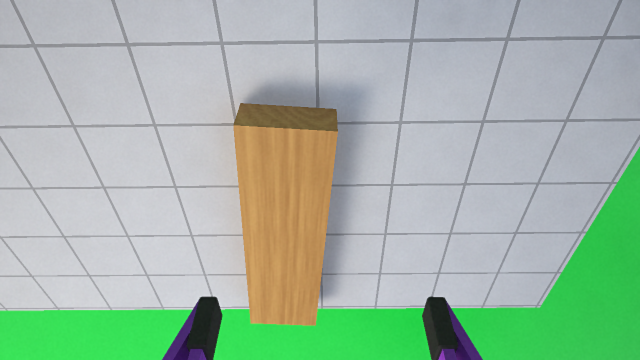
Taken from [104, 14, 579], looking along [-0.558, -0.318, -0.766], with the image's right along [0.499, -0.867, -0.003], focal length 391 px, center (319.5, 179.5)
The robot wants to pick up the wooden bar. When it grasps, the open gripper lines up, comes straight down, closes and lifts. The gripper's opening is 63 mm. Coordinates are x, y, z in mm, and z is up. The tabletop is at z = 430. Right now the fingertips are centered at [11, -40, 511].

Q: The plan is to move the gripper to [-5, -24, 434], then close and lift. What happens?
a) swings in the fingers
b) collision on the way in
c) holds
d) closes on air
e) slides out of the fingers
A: c

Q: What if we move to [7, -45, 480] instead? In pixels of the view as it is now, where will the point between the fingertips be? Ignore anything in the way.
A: [328, 242]

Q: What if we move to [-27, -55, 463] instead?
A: [308, 262]
